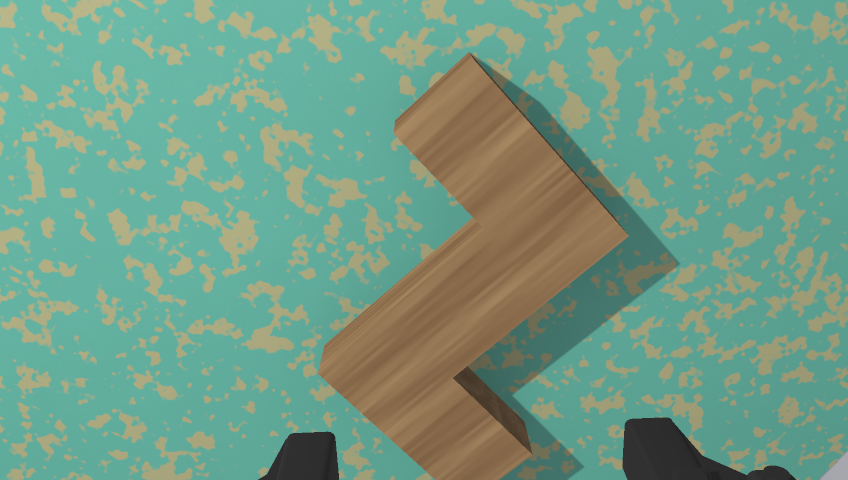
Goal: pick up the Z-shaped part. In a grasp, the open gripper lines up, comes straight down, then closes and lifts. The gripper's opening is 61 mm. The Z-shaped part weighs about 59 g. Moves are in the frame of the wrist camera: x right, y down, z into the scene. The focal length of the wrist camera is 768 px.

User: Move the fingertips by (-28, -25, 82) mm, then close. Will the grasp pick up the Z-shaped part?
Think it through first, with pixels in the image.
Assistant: Open fingertips: (279, 306) and (470, 297)
Their height above the table: 5 mm
Way in: a finger hits the Z-shaped part at (478, 334).
Answer: No.

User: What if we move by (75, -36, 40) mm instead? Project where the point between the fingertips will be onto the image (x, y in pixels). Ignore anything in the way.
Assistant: (752, 272)

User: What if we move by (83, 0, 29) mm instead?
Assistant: (803, 418)

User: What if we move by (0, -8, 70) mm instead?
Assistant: (463, 362)

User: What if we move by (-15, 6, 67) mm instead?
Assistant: (412, 410)

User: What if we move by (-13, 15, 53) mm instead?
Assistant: (421, 453)

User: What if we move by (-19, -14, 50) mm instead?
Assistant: (398, 352)

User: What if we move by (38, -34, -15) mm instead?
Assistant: (679, 295)
